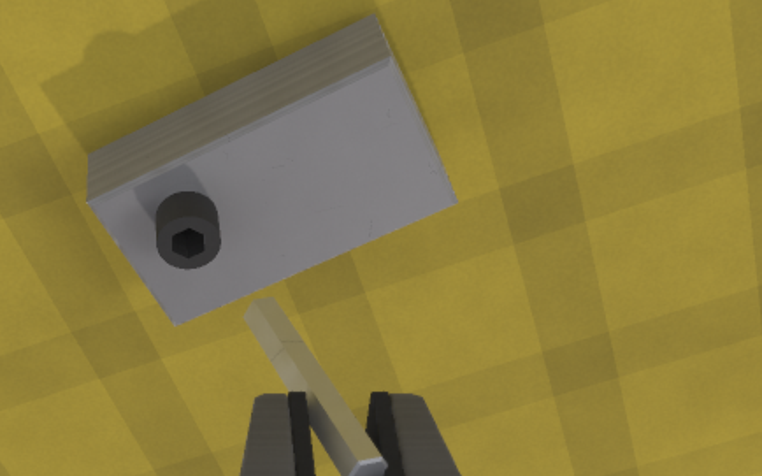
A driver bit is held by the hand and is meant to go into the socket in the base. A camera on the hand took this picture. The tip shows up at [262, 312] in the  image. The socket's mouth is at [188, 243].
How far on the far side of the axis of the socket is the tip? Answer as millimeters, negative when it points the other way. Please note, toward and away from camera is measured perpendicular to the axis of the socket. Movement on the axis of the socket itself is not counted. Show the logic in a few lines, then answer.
Tip at [262, 312], socket at [188, 243]
Gap along the axis ≈ 41.1 mm
Pushed straight in, it lands at [238, 150]
Its miss has a component of 86.9 px closer to the camera
Scale that way ≈ 5.09 px/mm
Offset = 86.9 / 5.09 = 17.1 mm
=> -17.1
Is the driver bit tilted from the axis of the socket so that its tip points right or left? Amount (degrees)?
14 degrees left
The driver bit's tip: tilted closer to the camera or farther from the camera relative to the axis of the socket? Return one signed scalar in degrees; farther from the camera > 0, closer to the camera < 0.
6
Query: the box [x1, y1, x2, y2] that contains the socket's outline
[172, 228, 205, 257]
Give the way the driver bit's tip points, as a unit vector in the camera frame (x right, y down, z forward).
[-0.27, -0.50, 0.82]
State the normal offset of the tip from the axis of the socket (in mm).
19.7
